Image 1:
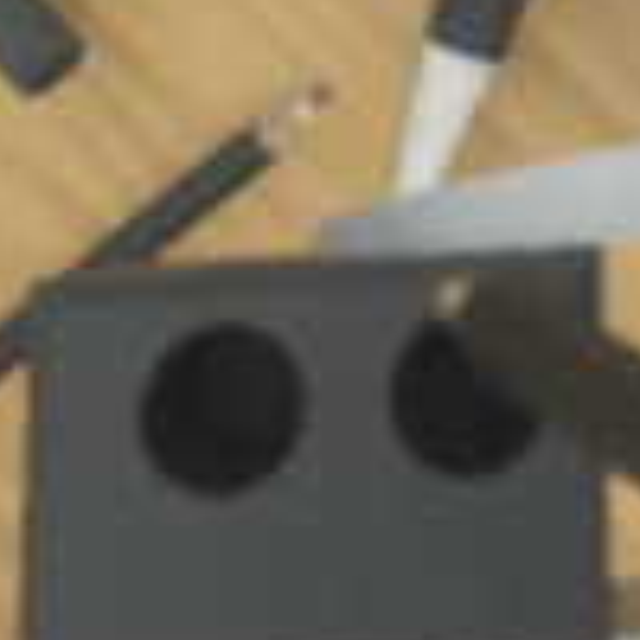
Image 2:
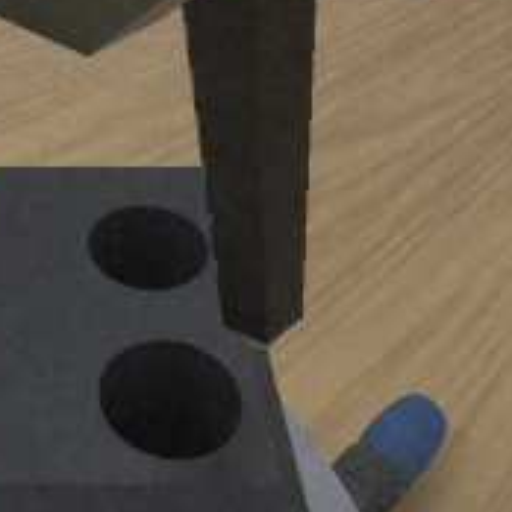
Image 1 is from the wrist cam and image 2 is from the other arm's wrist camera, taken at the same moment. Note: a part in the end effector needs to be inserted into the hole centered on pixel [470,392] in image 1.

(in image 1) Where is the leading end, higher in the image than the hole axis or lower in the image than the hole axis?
Higher
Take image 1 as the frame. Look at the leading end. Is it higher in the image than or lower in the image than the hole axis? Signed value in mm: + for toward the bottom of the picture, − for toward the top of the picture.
-8.4
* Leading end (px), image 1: (440, 286)
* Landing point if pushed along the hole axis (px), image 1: (443, 284)
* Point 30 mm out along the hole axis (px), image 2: (195, 140)
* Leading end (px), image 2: (261, 349)
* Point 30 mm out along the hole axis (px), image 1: (451, 430)
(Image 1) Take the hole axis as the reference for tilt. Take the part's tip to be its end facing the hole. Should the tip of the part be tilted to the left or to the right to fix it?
The tip should be tilted to the right.
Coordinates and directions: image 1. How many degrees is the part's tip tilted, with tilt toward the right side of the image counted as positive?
-23°
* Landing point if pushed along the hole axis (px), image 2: (256, 377)
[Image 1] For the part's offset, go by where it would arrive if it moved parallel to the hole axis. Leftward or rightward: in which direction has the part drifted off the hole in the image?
Leftward
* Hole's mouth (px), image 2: (169, 396)
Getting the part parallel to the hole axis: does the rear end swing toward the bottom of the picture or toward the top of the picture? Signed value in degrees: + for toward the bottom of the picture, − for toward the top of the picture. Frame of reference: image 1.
-10
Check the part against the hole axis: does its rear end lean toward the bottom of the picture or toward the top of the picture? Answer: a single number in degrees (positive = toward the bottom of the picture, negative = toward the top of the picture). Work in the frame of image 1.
10
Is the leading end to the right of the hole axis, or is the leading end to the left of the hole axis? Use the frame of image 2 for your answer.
Right
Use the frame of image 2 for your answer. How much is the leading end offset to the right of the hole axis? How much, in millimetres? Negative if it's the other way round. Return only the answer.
7.7
